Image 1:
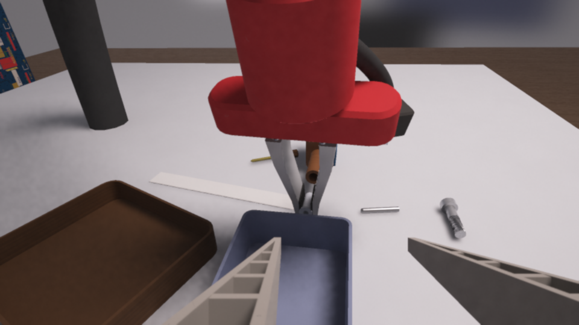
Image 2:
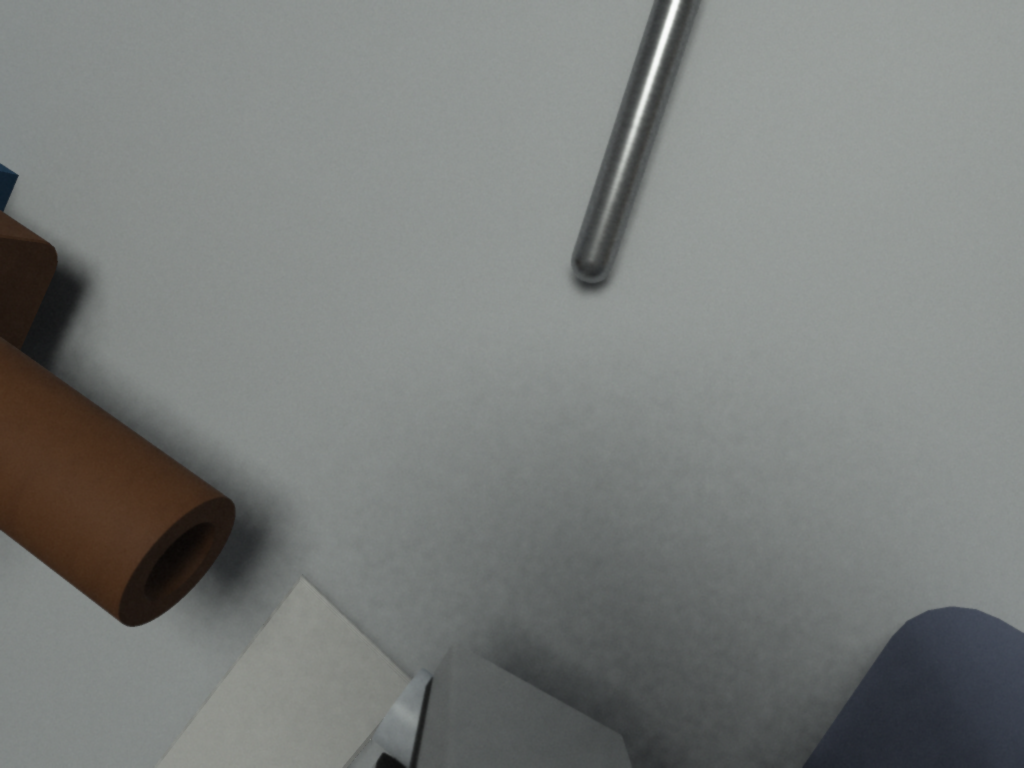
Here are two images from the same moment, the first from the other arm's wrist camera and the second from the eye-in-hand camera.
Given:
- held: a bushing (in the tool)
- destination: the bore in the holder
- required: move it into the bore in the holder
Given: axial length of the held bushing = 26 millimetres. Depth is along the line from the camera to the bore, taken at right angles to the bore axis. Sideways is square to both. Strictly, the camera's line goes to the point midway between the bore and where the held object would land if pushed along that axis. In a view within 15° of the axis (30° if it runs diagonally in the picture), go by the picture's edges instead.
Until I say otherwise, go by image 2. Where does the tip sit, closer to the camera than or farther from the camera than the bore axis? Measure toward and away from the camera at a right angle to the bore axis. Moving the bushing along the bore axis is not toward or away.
Farther
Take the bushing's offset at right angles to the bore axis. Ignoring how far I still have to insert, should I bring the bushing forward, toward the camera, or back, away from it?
I should bring it forward.
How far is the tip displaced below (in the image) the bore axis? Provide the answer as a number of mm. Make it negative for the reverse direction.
-2
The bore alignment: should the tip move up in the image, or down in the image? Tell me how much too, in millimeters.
Down, 2 mm
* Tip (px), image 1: (310, 196)
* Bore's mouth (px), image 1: (313, 177)
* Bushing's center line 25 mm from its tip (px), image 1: (305, 212)
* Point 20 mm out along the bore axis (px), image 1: (311, 187)
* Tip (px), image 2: (398, 703)
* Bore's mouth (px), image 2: (181, 561)
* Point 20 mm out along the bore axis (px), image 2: (313, 658)
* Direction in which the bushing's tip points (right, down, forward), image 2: [-0.82, -0.55, 0.18]
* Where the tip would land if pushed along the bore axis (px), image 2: (195, 554)
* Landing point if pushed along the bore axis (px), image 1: (313, 179)
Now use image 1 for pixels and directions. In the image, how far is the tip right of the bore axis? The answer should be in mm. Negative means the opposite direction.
0
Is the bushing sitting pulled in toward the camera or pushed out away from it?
Pushed out away from the camera, 3 mm.
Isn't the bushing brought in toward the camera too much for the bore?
No
